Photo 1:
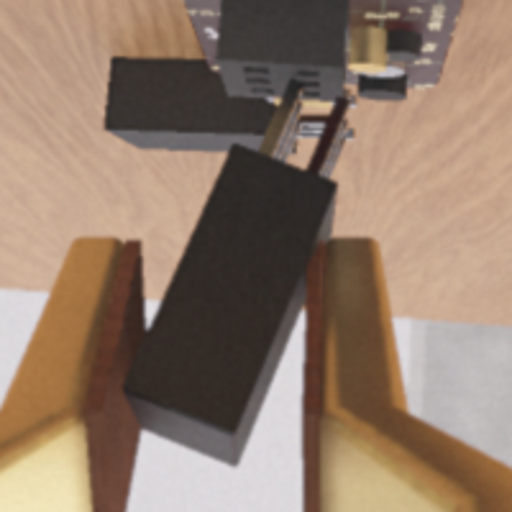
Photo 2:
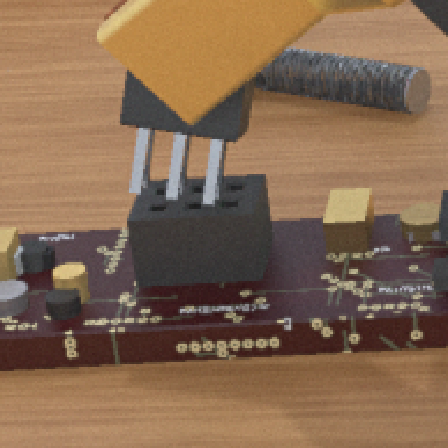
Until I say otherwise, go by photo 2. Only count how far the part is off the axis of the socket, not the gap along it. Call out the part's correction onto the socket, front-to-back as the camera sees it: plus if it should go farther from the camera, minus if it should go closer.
+3.3 mm
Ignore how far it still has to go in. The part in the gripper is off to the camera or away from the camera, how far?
To the camera, 3.3 mm.
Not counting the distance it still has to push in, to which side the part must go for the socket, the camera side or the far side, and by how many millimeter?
To the far side, 3.3 mm.
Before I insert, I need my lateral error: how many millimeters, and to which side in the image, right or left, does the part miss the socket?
2.9 mm, left
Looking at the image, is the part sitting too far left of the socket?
Yes
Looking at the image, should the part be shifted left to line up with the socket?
No
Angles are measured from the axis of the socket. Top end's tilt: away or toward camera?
away
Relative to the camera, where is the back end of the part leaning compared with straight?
Away from the camera
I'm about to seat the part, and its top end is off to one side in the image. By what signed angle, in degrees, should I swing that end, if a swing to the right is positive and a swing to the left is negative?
-16°
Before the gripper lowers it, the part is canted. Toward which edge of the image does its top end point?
Right
